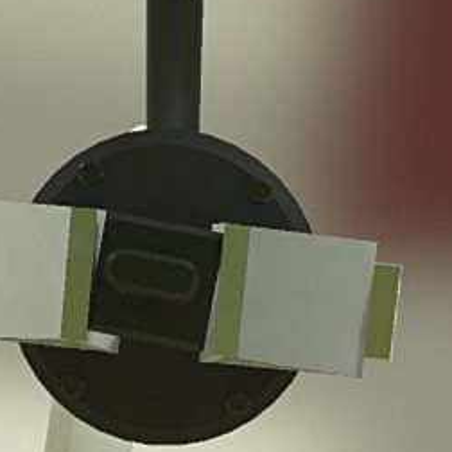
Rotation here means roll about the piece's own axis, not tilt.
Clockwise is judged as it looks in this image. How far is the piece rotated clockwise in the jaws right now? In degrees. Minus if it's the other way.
5
